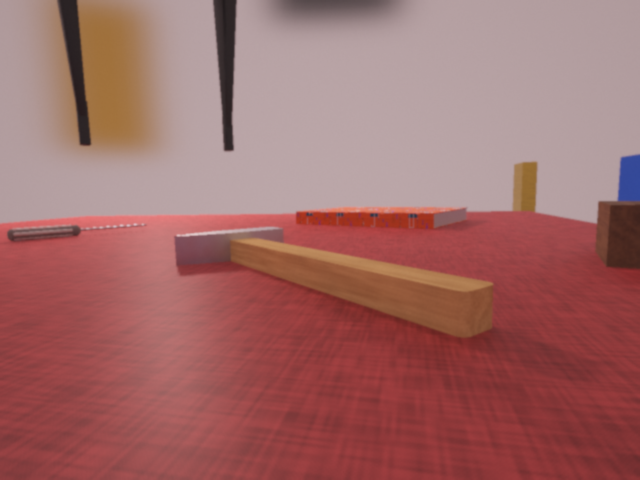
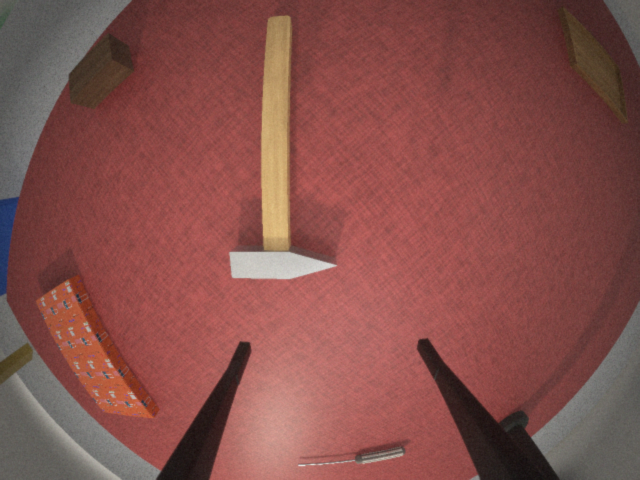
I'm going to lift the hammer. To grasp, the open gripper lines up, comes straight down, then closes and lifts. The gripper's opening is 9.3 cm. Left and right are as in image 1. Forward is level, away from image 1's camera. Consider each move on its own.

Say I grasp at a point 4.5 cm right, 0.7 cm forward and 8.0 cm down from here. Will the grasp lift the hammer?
No.

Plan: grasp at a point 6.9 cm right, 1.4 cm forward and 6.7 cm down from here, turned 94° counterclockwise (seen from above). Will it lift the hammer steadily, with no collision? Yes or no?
Yes

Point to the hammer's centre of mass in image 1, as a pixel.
(247, 246)
